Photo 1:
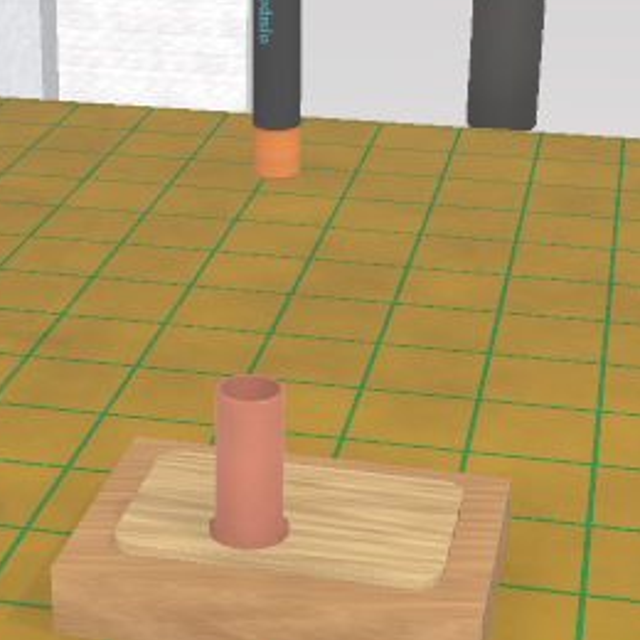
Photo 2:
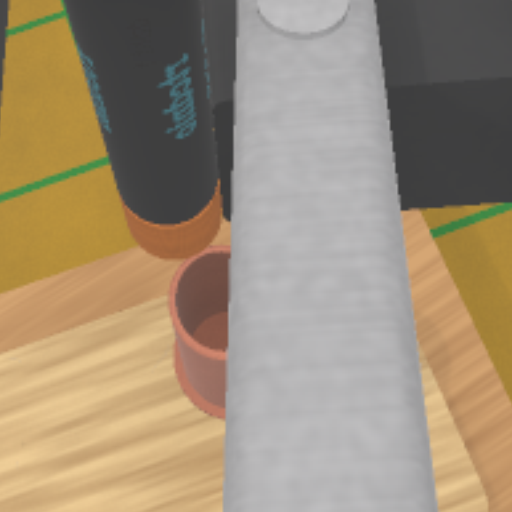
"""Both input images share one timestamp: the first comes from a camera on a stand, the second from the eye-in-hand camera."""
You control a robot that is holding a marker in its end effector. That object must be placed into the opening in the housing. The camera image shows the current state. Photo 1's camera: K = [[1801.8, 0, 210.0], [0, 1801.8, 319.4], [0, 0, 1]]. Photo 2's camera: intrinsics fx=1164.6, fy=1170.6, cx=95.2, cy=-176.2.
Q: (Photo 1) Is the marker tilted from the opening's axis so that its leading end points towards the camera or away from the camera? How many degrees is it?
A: away, 2°

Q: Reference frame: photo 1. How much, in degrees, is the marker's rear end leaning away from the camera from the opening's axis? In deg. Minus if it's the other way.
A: -2

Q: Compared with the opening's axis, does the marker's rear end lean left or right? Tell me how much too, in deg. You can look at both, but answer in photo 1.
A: left, 1°

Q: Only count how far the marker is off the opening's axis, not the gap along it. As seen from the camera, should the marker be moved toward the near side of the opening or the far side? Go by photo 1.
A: near
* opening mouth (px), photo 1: (250, 388)
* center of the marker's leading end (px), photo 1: (276, 173)
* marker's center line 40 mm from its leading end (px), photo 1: (276, 30)
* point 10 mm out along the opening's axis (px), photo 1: (250, 356)
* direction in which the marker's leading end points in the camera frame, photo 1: [0.01, 0.91, 0.41]
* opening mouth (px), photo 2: (222, 300)
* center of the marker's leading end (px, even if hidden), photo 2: (174, 213)
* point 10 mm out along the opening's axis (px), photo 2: (221, 284)
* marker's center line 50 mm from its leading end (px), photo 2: (141, 39)
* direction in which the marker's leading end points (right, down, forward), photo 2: [0.12, 0.61, 0.78]
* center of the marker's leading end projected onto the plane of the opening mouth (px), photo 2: (197, 330)
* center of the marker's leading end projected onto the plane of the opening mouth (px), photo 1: (273, 385)
